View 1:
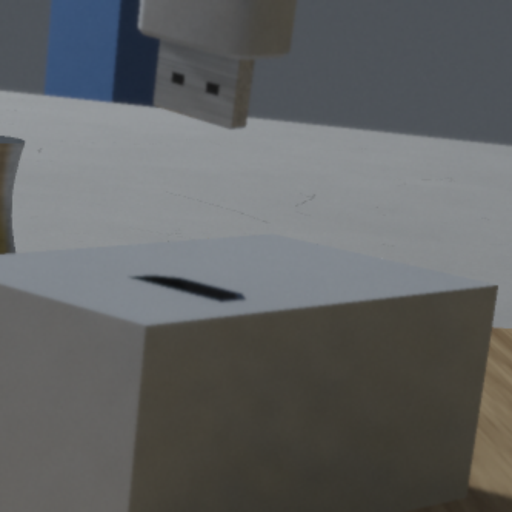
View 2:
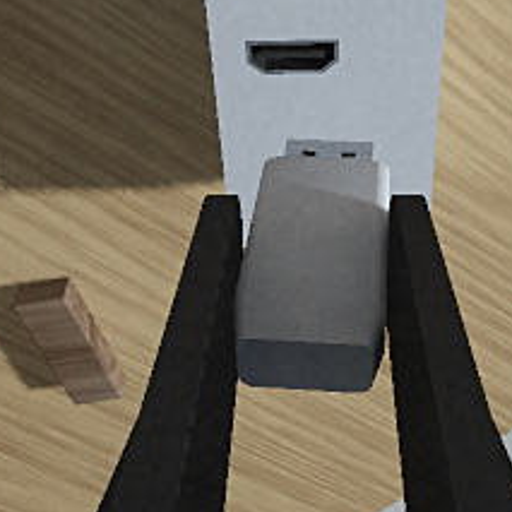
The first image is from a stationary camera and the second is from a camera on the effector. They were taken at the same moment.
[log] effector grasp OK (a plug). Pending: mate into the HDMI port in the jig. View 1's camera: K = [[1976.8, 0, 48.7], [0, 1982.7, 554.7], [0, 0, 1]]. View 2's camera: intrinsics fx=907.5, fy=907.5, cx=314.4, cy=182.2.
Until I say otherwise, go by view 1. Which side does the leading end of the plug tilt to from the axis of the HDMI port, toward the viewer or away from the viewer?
Away

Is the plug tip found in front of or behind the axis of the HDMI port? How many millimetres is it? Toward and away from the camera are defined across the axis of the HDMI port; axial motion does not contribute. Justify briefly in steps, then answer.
View 1: leading end at x=203, y=116, HDMI port at x=192, y=287
View 2: leading end at x=330, y=151, HDMI port at x=292, y=57
Let g be the gap along the axis, d the offset away from view 1's camera, and s the offset to the right in view 1
s ≈ -0.7 mm
In view 1 it looks 21.4 mm out along the axis: 0.98 g + 0.18 d = 21.4
In view 2 it looks 6.6 mm across the axis (right is positive): 0.72 d - 0.69 s = 6.6
Solving: g = 20.3 mm, d = 8.5 mm
=> Behind, 8.5 mm

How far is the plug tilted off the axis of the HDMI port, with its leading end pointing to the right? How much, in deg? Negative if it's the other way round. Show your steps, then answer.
Leading end at x=203, y=116
10 mm back along its center line: x=213, y=36
If it were straight, that would be at x=212, y=35
The difference has a component of 1.4 px to the right
At about 8.03 px/mm, that's 1.4 / 8.03 = 0.2 mm
Its rear end leans asin(0.2 / 10) = 1° that way, so its leading end points to the left
=> -1

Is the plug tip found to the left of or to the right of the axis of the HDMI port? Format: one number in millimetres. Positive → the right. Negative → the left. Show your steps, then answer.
Leading end at x=203, y=116, HDMI port at x=192, y=287
Gap along the axis ≈ 20.2 mm
Pushed straight in, it lands at x=187, y=275
Its miss has a component of 5.9 px to the left
Scale that way ≈ 7.85 px/mm
Offset = 5.9 / 7.85 = 0.8 mm
=> -0.8
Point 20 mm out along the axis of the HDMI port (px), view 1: x=208, y=125
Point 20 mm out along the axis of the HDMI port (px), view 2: x=290, y=122
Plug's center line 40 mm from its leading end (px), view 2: x=309, y=324
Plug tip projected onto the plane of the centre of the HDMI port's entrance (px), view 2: x=328, y=83
